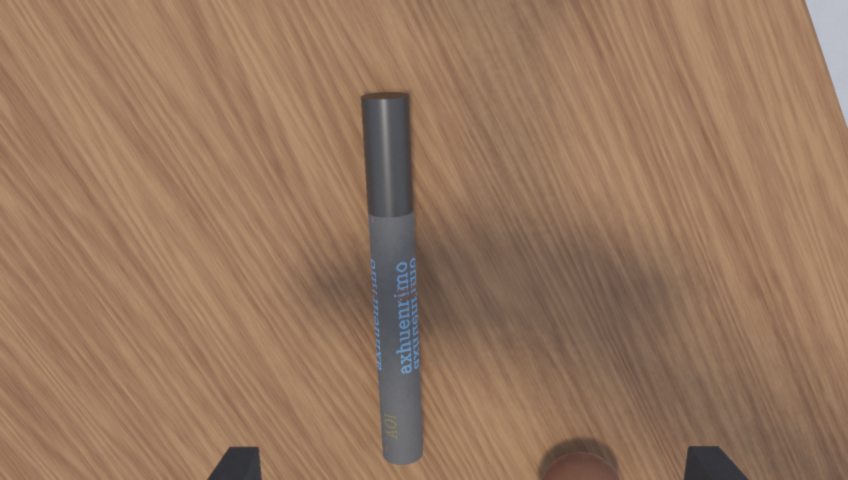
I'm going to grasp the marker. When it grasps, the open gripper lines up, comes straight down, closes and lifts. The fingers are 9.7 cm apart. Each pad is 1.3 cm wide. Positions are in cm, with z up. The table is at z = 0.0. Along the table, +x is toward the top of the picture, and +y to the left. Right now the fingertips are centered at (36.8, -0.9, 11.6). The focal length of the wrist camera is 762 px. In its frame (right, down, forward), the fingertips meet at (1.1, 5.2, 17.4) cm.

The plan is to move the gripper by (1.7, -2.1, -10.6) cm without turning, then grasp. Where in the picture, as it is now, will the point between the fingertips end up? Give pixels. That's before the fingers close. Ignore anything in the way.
(516, 240)

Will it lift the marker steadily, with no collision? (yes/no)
no

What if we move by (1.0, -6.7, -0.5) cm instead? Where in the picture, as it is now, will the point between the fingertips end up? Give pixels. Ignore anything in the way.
(764, 418)

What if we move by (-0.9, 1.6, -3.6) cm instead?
(407, 414)

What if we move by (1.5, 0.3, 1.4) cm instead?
(462, 448)

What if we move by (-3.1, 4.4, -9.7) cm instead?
(333, 373)
